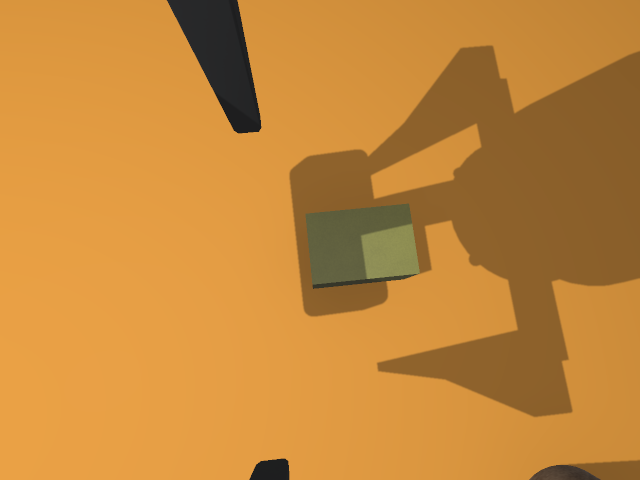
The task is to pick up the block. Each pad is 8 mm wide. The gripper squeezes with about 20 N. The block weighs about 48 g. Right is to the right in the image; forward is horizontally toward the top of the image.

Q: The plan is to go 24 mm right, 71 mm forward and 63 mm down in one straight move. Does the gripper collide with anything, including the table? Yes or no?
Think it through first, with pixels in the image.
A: Path of the gripper's tip: [259, 282] to [334, 142]
Height above the table: 102 mm to 39 mm
Nothing is in the way.
Answer: No
